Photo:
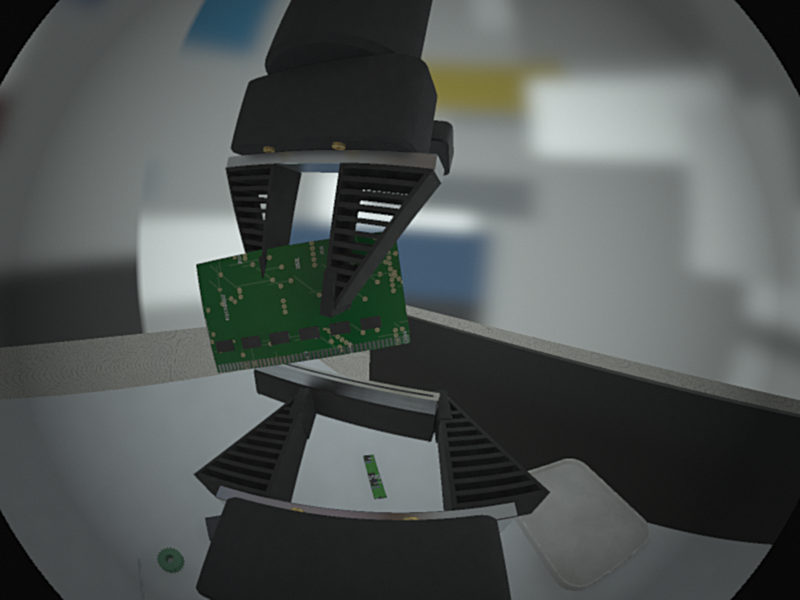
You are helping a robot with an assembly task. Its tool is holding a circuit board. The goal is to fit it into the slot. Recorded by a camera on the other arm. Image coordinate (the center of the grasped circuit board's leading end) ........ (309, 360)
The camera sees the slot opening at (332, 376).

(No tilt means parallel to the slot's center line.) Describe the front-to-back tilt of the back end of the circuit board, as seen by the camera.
Leaning away from the camera

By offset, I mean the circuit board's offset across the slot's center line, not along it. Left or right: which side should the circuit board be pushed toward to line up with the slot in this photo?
right

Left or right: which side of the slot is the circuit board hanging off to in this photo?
left

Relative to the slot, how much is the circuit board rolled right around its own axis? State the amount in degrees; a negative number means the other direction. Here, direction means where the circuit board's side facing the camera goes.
28

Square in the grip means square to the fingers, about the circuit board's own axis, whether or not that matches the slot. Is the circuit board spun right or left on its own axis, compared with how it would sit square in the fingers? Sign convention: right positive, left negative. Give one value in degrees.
28

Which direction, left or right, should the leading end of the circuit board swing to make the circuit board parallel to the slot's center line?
Left

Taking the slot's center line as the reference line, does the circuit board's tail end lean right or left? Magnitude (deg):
Left, 10°

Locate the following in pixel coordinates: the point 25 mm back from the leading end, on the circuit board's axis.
(299, 306)

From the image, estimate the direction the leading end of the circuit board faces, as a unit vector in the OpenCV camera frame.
[0.14, 0.98, 0.12]

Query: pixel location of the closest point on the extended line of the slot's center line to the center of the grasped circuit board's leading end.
(331, 360)

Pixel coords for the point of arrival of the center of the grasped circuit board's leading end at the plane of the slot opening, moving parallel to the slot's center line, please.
(310, 376)

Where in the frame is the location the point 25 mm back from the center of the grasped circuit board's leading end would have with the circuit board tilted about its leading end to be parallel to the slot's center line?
(308, 306)
